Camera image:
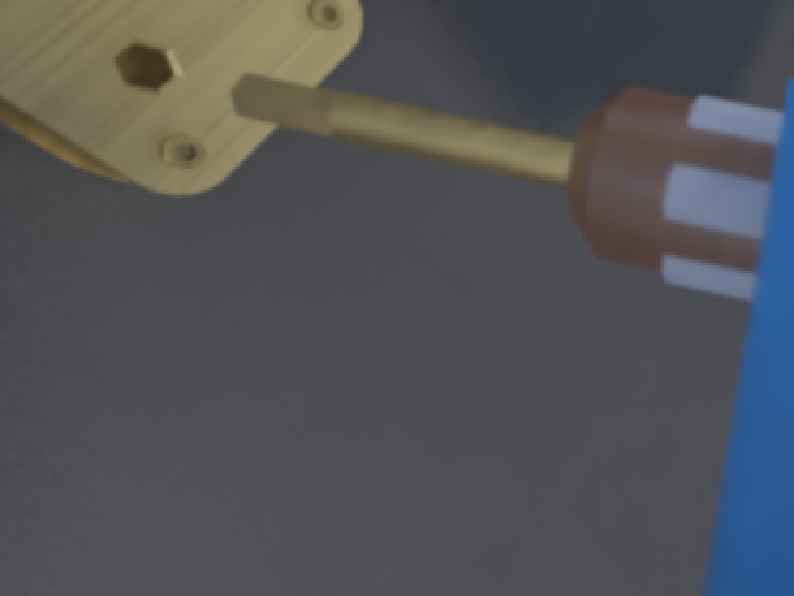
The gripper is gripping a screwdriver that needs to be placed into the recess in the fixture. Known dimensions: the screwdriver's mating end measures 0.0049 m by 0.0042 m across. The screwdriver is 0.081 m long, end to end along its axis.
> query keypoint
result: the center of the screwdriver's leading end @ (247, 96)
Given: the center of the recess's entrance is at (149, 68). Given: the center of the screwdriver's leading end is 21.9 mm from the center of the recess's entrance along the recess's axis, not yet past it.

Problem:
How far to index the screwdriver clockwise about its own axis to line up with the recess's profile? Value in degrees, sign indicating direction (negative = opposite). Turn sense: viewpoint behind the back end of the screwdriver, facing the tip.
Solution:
-2
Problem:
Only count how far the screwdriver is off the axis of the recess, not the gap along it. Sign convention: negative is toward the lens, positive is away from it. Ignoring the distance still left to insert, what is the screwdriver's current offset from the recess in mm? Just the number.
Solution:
-2
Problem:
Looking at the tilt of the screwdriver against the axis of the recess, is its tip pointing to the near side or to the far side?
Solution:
near side
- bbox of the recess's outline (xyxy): [120, 45, 176, 90]
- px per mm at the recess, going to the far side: 11.5
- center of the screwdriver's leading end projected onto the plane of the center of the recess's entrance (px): (127, 71)
